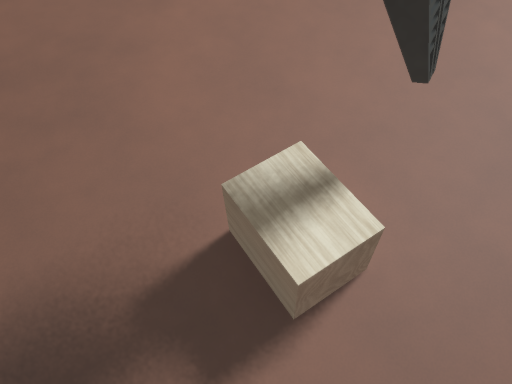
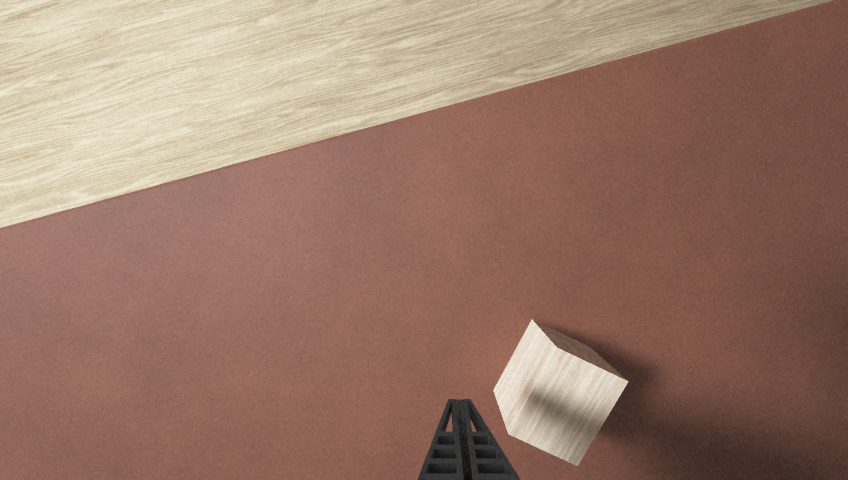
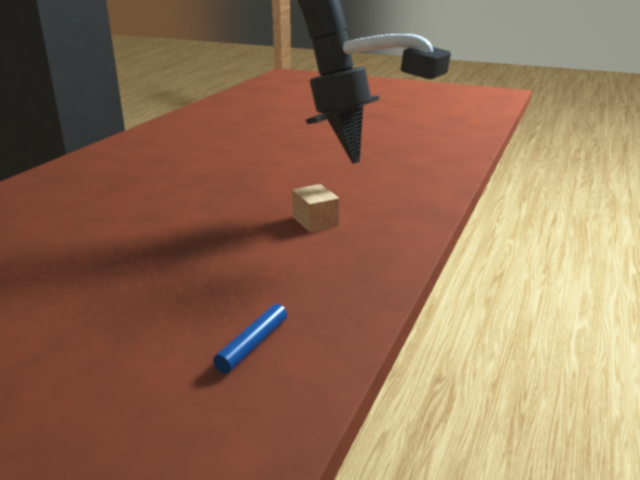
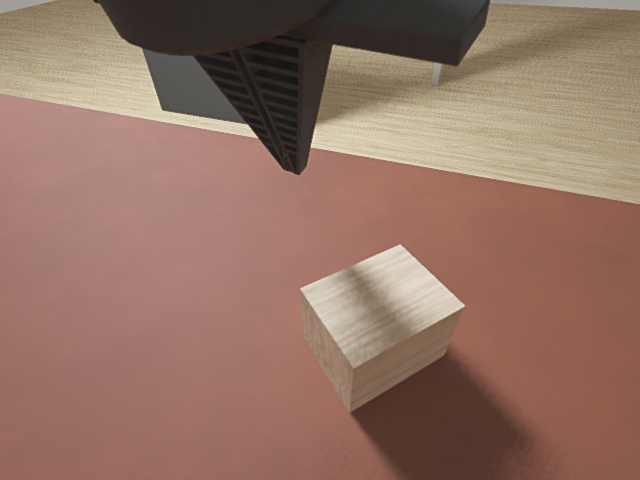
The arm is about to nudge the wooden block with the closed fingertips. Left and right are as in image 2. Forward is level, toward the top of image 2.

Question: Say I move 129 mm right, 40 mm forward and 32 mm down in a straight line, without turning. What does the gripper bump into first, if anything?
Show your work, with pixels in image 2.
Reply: Path of the gripper's tip: (459, 404) to (732, 284)
Height above the table: 63 mm to 31 mm
Nothing is in the way.
Answer: Nothing
